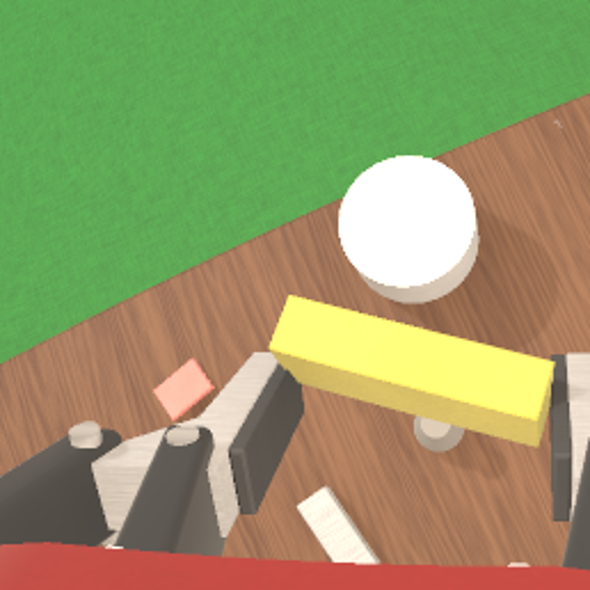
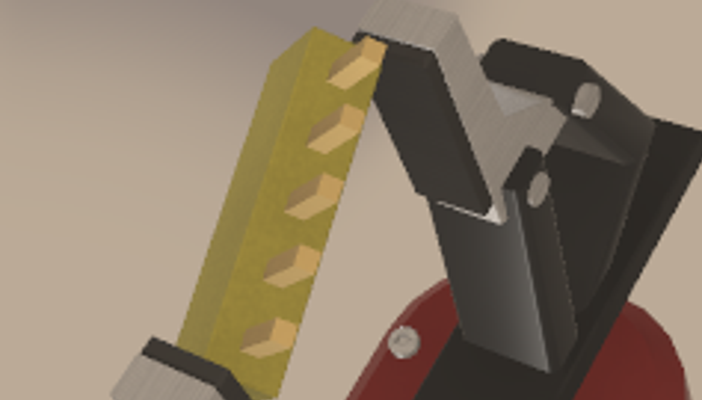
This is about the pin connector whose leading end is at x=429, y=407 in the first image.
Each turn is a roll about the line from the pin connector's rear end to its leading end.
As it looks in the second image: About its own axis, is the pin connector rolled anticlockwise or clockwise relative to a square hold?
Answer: Anticlockwise
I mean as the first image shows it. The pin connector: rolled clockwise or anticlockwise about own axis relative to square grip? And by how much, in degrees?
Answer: Clockwise, 15 deg
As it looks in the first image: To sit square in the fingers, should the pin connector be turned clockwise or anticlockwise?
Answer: Anticlockwise
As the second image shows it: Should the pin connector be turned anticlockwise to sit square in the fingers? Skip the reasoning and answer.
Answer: No
